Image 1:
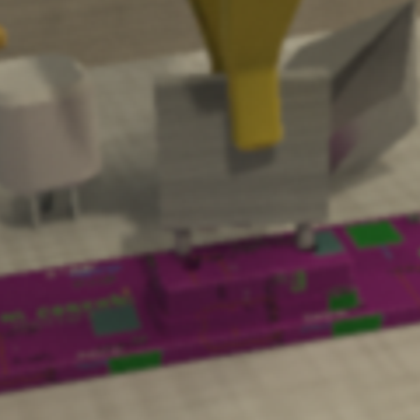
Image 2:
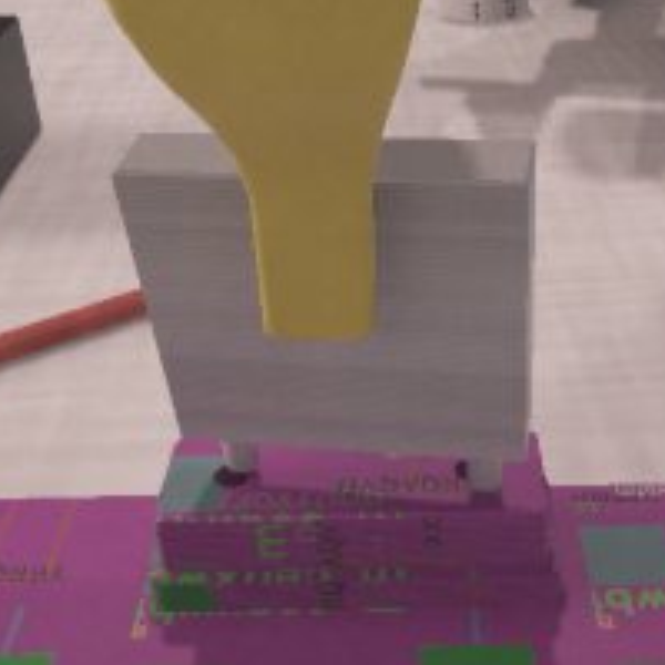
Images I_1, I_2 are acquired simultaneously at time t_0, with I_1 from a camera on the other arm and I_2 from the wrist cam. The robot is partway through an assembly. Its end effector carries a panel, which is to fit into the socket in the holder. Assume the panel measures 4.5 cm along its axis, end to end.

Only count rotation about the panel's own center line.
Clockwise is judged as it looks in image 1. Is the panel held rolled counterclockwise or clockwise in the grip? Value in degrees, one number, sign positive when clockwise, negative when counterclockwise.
10
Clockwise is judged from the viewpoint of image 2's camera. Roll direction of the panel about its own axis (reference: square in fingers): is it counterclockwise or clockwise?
Clockwise
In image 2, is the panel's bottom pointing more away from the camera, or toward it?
Away
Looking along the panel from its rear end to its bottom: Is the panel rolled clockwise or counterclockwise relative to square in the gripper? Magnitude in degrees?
Clockwise, 10°
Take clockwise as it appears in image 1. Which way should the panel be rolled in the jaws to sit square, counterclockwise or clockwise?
Counterclockwise
